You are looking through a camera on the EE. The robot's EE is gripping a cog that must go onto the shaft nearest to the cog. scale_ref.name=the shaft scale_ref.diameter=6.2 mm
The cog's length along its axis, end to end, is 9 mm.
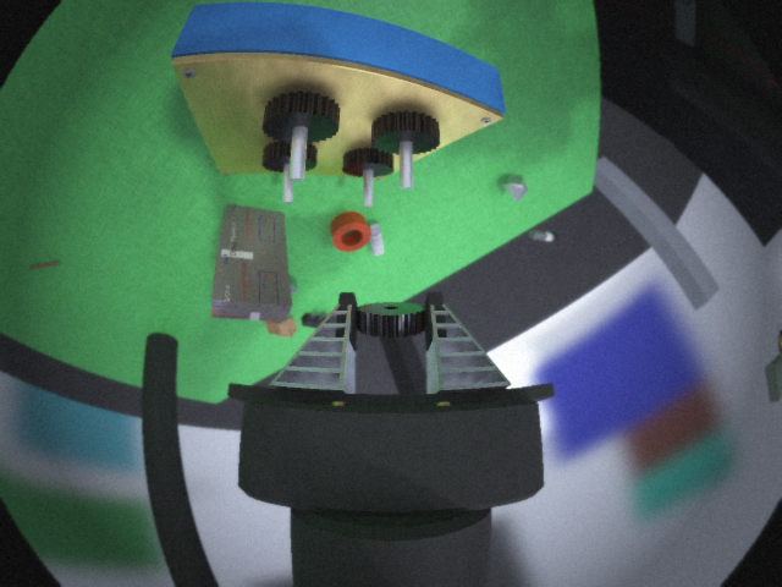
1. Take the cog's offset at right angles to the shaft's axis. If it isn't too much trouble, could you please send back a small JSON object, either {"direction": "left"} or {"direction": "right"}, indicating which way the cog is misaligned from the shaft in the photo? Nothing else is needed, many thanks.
{"direction": "left"}

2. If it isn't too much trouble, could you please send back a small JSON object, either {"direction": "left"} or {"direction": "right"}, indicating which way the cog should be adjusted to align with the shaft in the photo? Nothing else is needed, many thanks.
{"direction": "right"}
